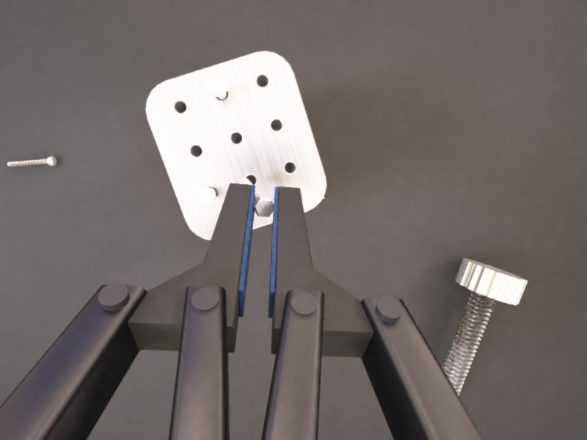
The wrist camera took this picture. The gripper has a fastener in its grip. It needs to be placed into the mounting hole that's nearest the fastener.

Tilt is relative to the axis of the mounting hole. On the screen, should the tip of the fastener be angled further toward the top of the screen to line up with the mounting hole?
No
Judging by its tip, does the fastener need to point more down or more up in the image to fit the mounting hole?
down
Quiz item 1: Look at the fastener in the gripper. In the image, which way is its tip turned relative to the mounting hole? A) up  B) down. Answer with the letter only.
A
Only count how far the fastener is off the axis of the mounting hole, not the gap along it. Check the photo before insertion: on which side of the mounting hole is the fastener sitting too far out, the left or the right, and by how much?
The left, 1.5 mm
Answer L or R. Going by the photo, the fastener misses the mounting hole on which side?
L
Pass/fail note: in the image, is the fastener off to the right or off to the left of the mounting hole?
Off to the left
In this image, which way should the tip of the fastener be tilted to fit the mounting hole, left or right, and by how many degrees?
Right, 14 degrees
